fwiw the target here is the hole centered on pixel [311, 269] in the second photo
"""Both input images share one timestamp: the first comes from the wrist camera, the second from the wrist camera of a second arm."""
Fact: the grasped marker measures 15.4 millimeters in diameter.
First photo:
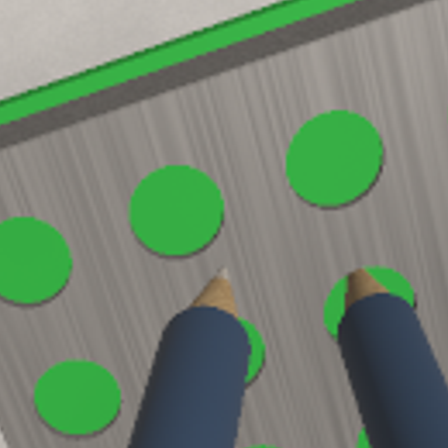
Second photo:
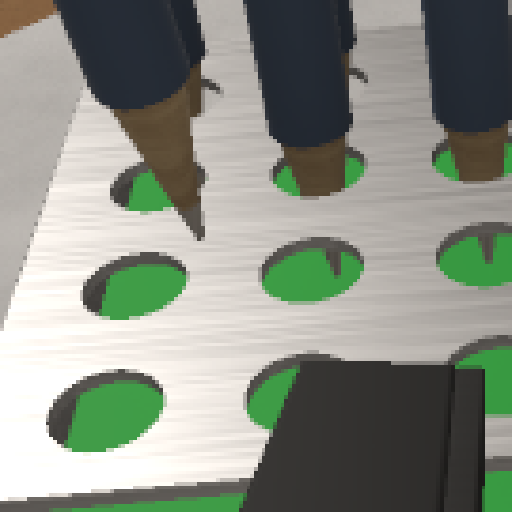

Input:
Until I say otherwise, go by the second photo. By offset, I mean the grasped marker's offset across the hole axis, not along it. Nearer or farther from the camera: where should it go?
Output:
nearer
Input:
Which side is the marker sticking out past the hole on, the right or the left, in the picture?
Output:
left
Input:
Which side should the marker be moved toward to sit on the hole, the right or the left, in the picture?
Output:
right
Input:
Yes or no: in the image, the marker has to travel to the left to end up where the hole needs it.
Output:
No
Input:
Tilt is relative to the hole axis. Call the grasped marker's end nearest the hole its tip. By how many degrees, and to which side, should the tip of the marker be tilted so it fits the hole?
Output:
4.3° to the left
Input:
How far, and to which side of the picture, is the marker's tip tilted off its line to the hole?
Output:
4.3° to the right
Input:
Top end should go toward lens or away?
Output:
away
